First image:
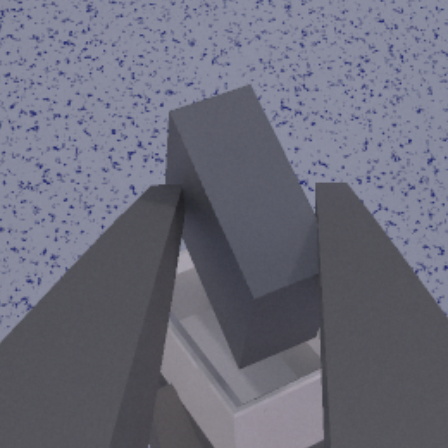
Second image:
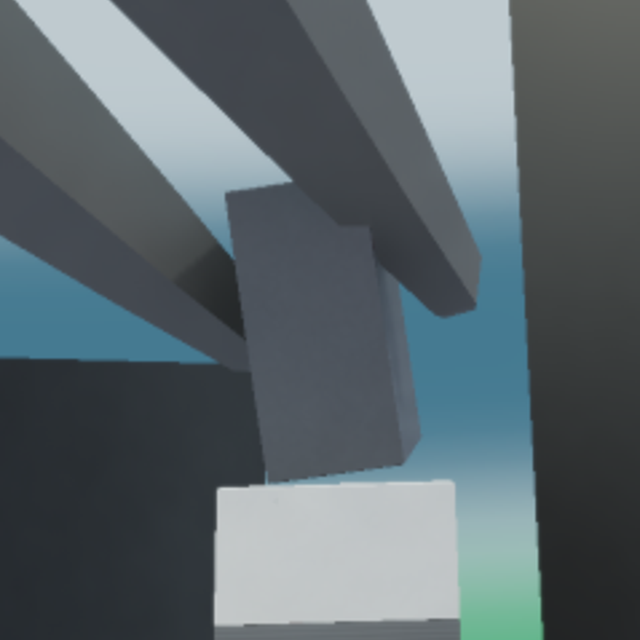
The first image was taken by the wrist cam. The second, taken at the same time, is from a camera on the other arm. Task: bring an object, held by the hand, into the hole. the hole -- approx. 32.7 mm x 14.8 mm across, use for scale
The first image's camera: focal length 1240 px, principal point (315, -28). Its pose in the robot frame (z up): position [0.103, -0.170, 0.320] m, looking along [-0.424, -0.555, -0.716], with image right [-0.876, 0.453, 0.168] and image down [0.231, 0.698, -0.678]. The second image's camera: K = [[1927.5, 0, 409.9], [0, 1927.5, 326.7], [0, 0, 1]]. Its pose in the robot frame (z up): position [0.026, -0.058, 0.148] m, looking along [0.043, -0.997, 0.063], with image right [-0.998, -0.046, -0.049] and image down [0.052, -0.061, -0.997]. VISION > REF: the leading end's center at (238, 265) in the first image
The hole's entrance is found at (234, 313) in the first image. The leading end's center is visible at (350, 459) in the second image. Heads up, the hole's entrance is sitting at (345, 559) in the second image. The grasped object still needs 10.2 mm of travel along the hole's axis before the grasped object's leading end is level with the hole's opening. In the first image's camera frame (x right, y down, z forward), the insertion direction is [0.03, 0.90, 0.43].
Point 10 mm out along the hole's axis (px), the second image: (344, 466)

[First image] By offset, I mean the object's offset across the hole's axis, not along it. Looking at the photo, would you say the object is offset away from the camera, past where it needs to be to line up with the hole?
No
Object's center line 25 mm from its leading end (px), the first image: (250, 193)
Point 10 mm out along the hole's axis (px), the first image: (230, 263)

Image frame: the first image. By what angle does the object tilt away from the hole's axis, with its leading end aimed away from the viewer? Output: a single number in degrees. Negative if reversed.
29

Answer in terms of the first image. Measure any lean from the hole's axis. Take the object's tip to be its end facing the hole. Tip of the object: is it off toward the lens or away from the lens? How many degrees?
Away from the lens, 29°
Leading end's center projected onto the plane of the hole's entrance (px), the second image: (351, 555)

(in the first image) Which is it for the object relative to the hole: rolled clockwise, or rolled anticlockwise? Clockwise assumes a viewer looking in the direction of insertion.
Clockwise
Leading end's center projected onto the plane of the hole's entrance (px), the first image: (241, 315)

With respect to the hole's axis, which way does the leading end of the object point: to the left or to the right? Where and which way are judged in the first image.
Left

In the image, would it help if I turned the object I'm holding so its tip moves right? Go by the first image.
Yes

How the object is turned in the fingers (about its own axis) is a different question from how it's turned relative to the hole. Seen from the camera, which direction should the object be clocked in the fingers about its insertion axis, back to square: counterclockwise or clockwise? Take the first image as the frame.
clockwise

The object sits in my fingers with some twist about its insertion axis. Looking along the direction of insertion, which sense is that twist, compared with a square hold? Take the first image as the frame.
Counterclockwise
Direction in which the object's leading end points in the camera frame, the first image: [-0.12, 0.59, 0.80]
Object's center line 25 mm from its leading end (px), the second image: (314, 213)
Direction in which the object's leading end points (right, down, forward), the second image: [0.15, 0.99, 0.02]

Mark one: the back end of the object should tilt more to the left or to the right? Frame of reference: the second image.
right

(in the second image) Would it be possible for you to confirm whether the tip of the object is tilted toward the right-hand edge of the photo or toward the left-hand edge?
It is tilted toward the right-hand edge.
